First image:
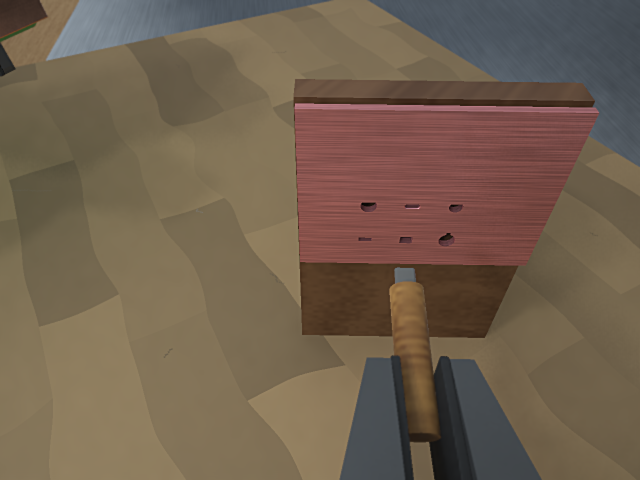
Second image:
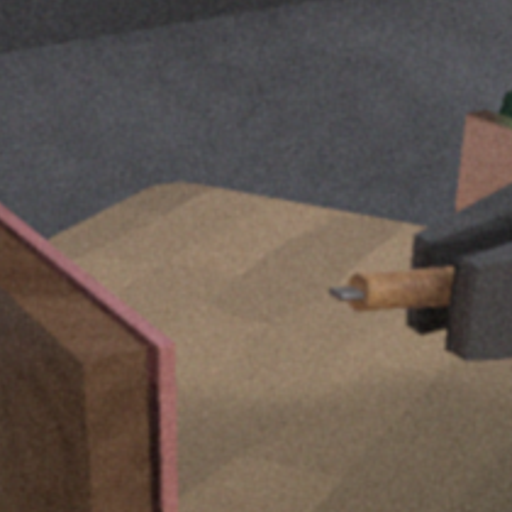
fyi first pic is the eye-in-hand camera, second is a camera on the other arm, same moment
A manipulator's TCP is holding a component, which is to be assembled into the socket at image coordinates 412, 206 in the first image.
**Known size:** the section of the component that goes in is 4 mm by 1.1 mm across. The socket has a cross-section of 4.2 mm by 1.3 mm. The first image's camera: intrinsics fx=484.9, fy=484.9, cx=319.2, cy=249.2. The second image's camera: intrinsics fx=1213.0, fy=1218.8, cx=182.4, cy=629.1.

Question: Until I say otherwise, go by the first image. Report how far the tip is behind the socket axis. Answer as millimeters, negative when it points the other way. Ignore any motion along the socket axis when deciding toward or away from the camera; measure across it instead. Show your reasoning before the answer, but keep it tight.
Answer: The first image: tip at (404, 269), socket at (412, 206)
The second image: tip at (334, 294), socket at (85, 444)
Let g be the gap along the axis, d the offset away from the first image's camera, and s the offset to the right in the first image
s ≈ -4.0 mm
In the first image it looks 11.7 mm out along the axis: 0.68 g + 0.73 d + 0.02 s = 11.7
In the second image it looks 45.1 mm out along the axis: 0.94 g - 0.24 d - 0.24 s = 45.1
Solving: g = 41.3 mm, d = -22.3 mm
Answer: -22.3
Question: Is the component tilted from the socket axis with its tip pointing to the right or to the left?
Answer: Right
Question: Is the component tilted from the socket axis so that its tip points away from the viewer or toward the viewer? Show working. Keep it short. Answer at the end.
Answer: Tip at (404, 269)
30 mm back along its center line: (419, 427)
If it were straight, that would be at (424, 418)
The difference has a component of 10.5 px away from the viewer
At about 2.69 px/mm, that's 10.5 / 2.69 = 3.9 mm
Its tail end leans asin(3.9 / 30) = 7° that way, so its tip points toward the viewer
Answer: Toward
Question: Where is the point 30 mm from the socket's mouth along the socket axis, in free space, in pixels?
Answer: (426, 290)
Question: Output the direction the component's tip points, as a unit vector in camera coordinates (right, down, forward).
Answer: [0.02, -0.82, 0.58]
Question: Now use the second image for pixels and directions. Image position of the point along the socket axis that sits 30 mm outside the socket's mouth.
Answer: (243, 403)
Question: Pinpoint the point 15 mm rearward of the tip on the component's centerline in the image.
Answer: (408, 289)
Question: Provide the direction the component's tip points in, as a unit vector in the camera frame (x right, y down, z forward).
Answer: [-0.88, 0.18, -0.44]
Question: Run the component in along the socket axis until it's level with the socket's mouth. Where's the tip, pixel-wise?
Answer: (103, 348)
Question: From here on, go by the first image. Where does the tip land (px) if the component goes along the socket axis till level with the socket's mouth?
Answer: (387, 145)
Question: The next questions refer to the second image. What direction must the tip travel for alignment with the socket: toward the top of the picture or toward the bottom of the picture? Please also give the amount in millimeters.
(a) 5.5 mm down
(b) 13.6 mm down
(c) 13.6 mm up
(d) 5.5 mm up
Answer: b
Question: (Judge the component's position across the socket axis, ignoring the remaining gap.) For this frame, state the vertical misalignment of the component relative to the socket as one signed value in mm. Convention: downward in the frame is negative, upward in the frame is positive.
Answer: +13.6 mm
